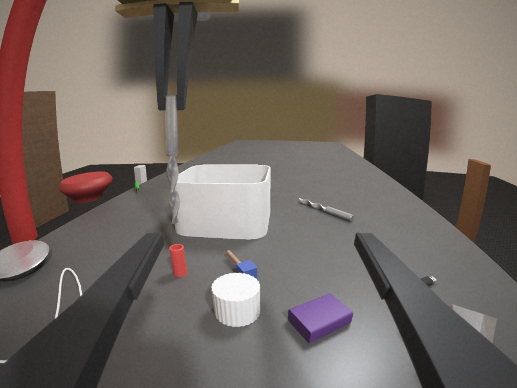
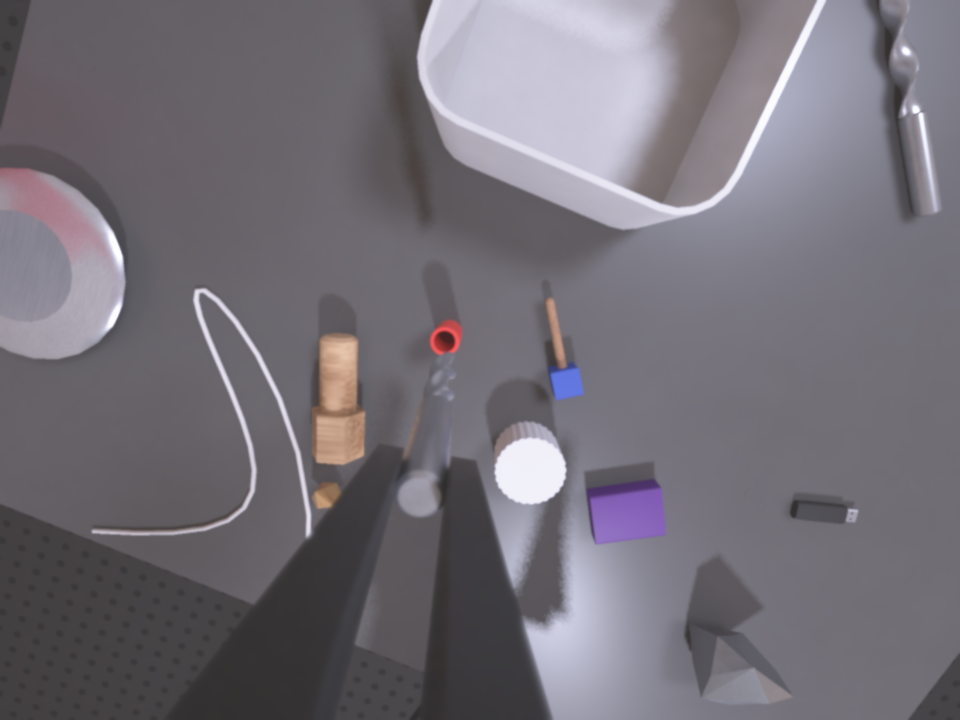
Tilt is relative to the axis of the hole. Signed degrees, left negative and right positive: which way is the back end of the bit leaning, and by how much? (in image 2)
+2°
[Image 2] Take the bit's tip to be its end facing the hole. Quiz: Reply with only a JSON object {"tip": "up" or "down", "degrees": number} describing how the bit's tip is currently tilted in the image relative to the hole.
{"tip": "up", "degrees": 3}
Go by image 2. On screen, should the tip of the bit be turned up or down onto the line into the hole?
down
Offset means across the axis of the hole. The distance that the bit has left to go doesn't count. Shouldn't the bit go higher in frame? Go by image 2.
Yes
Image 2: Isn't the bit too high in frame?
No
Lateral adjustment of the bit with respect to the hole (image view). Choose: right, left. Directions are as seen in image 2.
Left
